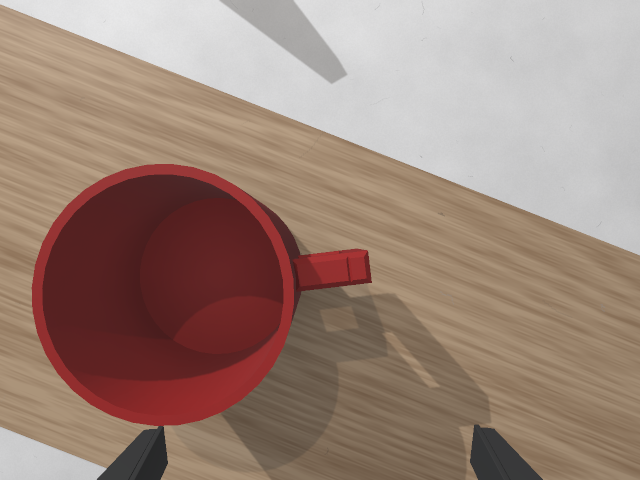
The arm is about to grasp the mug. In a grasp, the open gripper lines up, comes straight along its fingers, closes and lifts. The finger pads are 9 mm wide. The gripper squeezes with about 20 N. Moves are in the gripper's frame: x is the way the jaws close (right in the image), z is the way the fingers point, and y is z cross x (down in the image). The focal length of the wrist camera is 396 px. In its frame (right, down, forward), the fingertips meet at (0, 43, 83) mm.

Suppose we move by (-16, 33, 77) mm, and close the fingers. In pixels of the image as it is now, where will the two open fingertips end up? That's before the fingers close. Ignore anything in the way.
(203, 372) and (356, 372)

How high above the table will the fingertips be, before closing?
42 mm

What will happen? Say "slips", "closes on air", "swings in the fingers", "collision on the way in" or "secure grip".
collision on the way in

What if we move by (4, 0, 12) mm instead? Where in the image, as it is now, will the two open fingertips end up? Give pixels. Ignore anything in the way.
(200, 406) and (468, 405)

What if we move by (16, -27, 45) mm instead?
(266, 256) and (478, 255)

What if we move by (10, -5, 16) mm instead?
(230, 379) and (492, 378)

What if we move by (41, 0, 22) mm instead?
(352, 380) and (595, 379)

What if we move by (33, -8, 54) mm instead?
(322, 302) and (512, 301)

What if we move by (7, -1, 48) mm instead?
(243, 330) and (439, 330)

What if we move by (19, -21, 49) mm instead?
(275, 270) and (478, 270)
